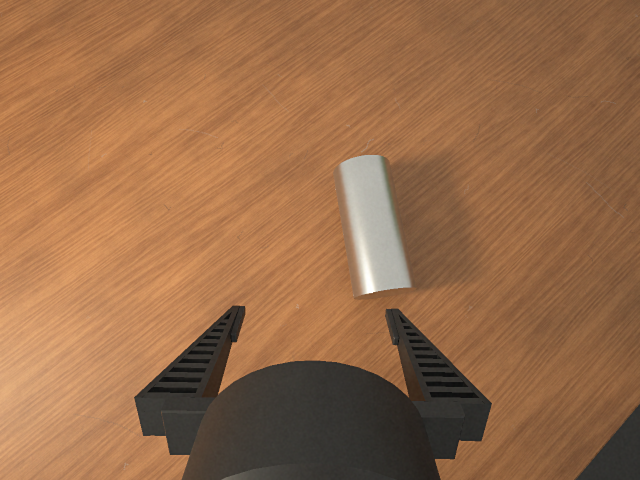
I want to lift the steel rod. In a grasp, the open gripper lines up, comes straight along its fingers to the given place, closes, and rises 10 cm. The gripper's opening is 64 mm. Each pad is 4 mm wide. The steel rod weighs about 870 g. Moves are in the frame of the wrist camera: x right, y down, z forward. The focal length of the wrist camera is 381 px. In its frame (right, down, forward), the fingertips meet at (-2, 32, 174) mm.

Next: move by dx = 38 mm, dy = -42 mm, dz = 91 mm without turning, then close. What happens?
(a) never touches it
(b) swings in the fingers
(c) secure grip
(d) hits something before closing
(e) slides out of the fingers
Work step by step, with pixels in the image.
Open fingertips: (325, 225) and (417, 227)
Their height above the table: 11 mm
Way in: clear.
The fingers overlap it by 39 mm from their tips.
Width at the pads: 41 mm
Once gripped, the pads press on it about 10° from head-on.
Weight: about 870 g
Center of mass: (372, 228)
The pads can hold that.
Answer: c
